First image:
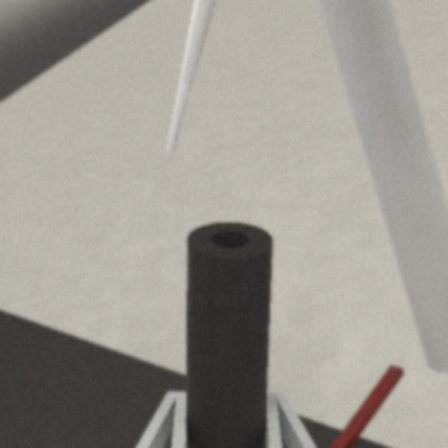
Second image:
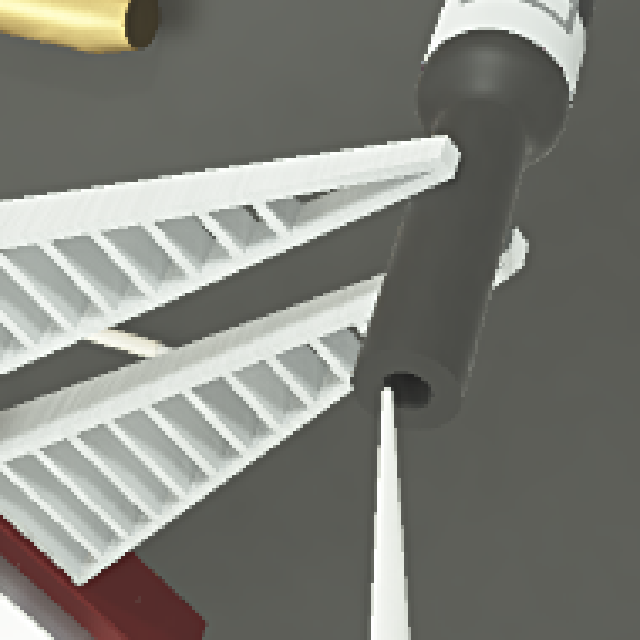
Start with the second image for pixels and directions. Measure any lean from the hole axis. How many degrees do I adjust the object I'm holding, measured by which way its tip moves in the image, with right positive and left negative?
14°

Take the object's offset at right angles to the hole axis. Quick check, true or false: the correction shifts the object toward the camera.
False

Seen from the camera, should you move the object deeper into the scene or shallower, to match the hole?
Deeper

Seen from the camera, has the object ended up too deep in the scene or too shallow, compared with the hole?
Too shallow

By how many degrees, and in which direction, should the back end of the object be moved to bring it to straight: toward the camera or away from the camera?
4°, toward the camera

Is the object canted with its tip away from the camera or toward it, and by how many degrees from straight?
Tip toward the camera, 4°
